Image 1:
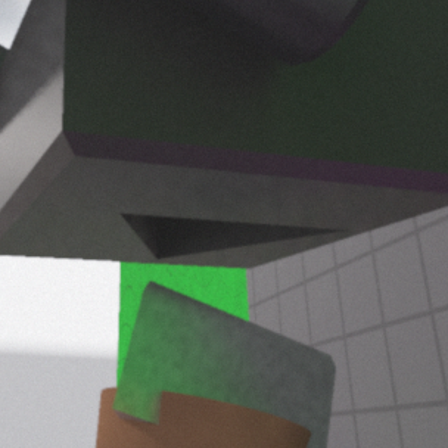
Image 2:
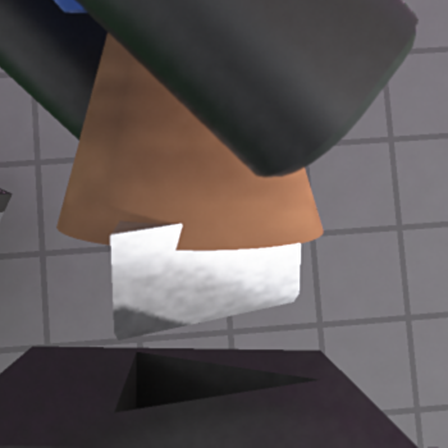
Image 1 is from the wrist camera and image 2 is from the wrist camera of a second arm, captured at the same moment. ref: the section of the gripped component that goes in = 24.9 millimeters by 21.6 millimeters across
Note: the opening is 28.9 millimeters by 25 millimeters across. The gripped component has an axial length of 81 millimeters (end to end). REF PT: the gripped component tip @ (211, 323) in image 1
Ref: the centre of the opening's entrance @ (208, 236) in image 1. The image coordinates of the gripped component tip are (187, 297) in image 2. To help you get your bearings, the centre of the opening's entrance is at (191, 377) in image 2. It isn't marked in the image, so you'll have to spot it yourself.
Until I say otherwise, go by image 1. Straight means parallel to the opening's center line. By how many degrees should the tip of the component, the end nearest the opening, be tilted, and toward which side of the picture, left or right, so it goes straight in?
15.3° to the left

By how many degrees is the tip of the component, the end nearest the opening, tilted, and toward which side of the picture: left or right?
15.3° to the right

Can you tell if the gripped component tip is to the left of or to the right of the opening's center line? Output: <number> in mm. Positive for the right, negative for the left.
-0.2

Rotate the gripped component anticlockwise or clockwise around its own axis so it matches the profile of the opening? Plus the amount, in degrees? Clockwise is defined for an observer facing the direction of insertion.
Anticlockwise, 5.1°

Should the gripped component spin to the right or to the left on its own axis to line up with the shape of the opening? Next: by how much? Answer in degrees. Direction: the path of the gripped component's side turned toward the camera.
Left, 5.1°

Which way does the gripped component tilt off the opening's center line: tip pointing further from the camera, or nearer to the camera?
Further

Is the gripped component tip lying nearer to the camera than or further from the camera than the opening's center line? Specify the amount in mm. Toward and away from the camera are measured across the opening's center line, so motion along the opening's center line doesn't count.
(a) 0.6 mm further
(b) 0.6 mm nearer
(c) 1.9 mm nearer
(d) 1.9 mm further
b

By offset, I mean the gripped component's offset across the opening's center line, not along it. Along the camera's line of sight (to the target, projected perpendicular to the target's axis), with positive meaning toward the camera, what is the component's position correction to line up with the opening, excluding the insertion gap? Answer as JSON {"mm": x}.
{"mm": -0.6}

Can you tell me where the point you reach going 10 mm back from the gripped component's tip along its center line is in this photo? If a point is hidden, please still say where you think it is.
(192, 414)

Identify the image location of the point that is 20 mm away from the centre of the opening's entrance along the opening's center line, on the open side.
(218, 416)

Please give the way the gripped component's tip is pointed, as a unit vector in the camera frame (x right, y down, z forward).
[0.27, -0.83, 0.48]

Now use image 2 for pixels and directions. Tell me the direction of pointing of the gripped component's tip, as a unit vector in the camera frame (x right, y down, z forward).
[0.02, 0.98, 0.18]

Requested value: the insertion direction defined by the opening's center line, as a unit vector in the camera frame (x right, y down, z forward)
[0.00, 0.99, -0.13]

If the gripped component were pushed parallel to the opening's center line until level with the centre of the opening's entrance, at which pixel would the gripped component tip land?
(187, 378)

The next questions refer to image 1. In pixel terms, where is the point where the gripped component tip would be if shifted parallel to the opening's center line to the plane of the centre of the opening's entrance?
(206, 235)

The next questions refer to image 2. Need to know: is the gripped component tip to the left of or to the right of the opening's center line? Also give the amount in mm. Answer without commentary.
Left, 0.5 mm
